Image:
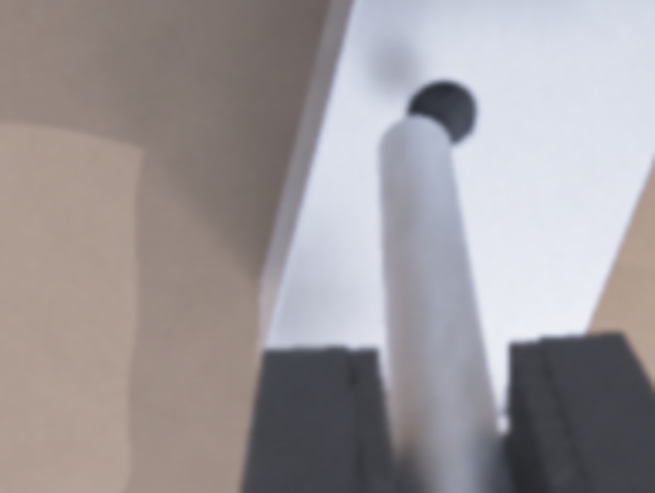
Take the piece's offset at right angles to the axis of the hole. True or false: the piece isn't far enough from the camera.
True
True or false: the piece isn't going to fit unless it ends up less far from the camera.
False
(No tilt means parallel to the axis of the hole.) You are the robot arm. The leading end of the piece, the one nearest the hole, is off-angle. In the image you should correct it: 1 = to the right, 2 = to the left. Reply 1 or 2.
2
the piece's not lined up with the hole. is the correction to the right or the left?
to the right
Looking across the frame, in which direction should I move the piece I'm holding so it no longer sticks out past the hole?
To the right.
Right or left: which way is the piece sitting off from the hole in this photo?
left
